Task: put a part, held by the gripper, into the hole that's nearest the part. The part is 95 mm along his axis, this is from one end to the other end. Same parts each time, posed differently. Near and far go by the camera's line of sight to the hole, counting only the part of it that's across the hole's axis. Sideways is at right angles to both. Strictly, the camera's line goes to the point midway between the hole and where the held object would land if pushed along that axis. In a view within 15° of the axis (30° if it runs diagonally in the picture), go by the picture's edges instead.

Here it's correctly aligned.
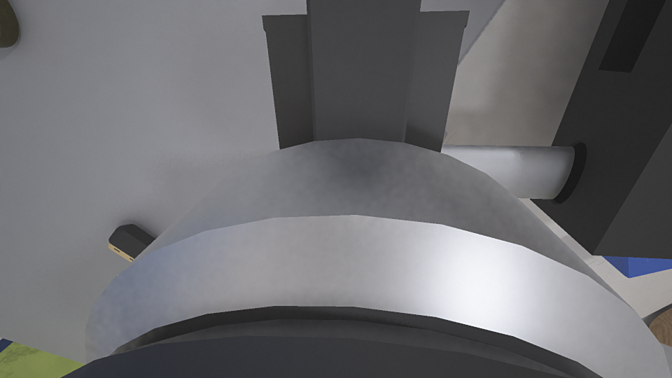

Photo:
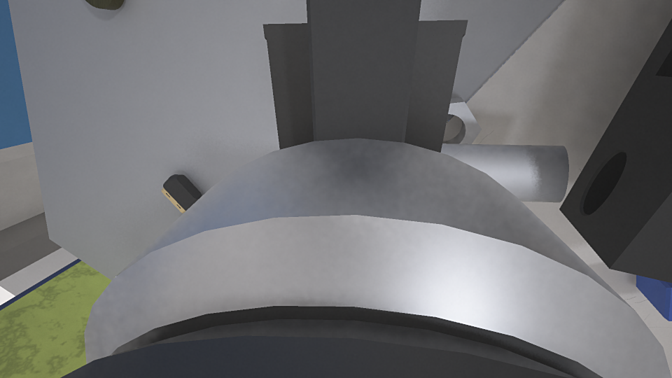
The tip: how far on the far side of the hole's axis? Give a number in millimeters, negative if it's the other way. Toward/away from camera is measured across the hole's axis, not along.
3

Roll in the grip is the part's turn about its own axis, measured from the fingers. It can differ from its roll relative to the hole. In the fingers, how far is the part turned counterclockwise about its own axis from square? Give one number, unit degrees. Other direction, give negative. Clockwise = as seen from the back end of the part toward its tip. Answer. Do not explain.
26.6

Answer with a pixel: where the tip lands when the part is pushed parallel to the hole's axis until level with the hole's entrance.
[595, 180]

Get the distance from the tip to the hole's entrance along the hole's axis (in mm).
11

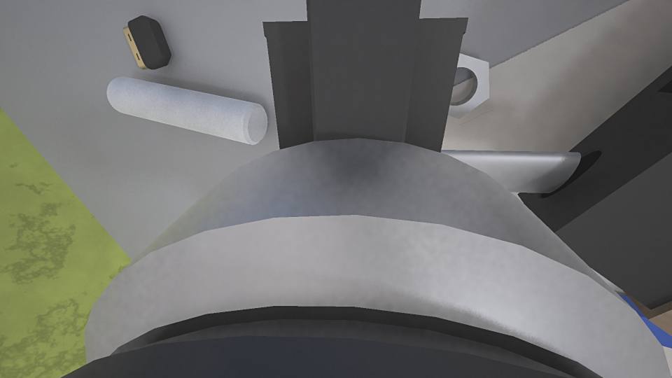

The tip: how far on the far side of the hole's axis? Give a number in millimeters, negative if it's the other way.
-5

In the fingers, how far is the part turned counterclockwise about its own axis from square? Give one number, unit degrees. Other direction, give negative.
-23.4

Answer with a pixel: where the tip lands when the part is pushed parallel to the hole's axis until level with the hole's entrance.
[570, 181]

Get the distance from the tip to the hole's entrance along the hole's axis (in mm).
4

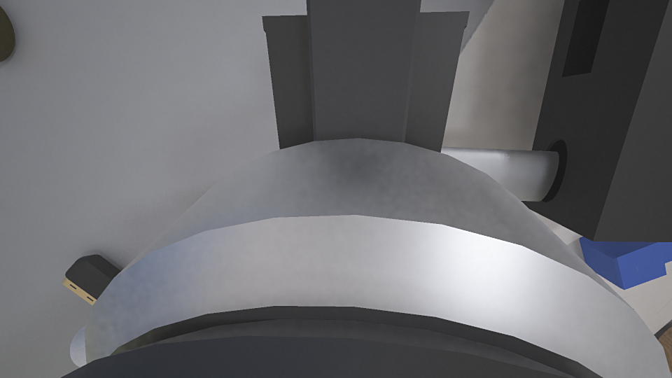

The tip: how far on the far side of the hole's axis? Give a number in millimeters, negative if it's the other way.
2

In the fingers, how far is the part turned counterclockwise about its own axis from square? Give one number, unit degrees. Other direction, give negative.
5.0

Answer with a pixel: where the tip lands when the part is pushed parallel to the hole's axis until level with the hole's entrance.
[547, 177]

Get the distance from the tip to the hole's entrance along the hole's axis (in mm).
1

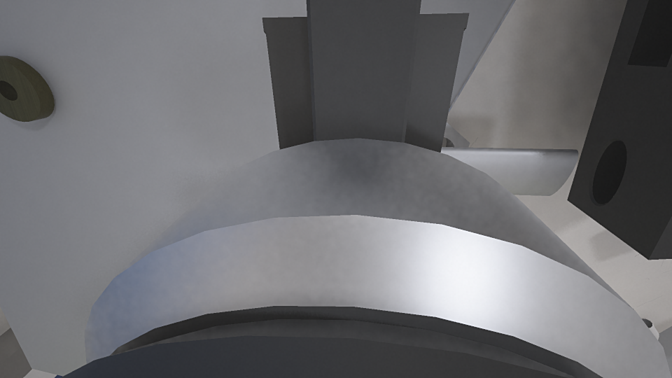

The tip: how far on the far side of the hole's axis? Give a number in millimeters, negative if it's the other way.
3

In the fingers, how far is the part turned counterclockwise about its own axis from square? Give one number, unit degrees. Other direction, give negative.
-13.3

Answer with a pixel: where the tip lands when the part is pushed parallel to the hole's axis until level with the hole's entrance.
[598, 170]

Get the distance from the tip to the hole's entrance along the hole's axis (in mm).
12

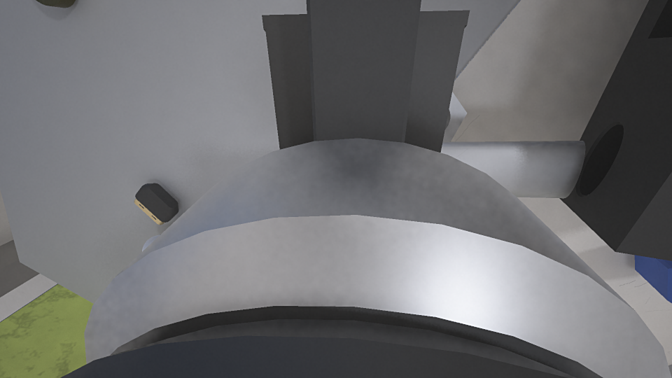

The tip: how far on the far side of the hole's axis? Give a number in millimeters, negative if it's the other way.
5

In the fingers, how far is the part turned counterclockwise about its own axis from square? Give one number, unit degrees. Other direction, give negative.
3.3

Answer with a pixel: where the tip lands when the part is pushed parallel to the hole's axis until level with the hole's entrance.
[584, 171]

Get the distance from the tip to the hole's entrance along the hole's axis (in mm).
3

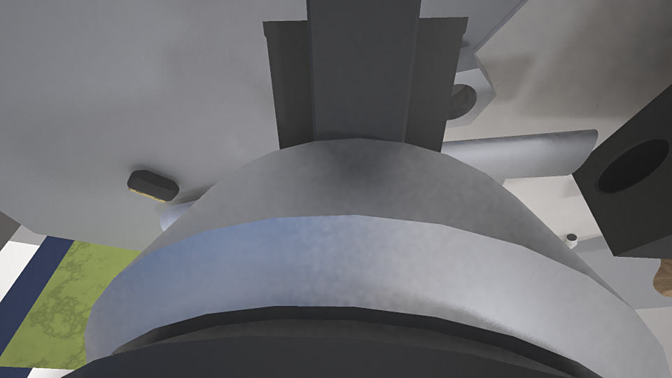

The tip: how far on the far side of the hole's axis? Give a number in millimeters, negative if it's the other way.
3

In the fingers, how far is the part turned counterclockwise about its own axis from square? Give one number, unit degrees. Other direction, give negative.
-26.4

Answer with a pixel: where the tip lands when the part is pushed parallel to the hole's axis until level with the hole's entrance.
[619, 155]

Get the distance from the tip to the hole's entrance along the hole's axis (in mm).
12

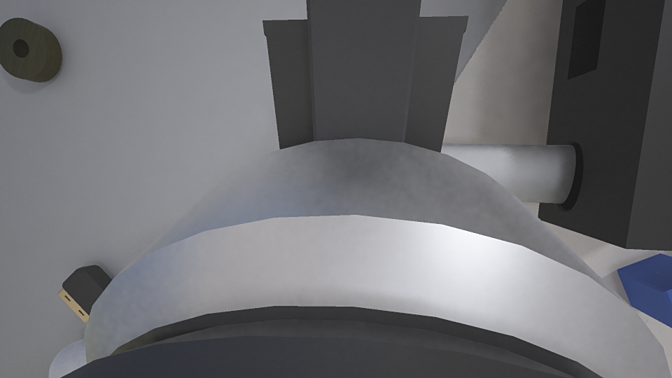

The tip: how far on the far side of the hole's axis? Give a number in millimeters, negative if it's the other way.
1

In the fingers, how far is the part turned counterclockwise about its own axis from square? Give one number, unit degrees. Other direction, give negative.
17.2

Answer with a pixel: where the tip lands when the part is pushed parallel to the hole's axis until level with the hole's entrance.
[566, 174]

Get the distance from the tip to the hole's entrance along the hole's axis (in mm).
0
